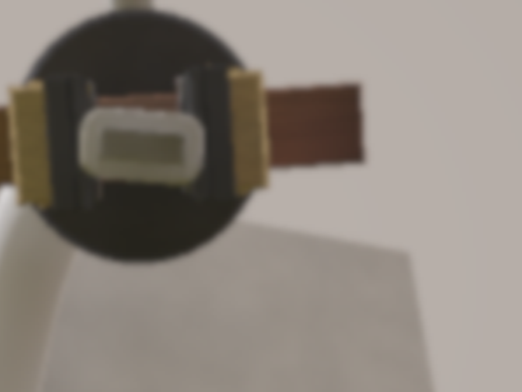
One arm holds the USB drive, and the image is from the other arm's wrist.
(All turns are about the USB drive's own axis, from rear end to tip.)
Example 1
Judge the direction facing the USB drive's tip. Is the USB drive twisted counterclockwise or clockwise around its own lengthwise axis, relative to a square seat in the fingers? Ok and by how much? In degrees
Clockwise, 9°
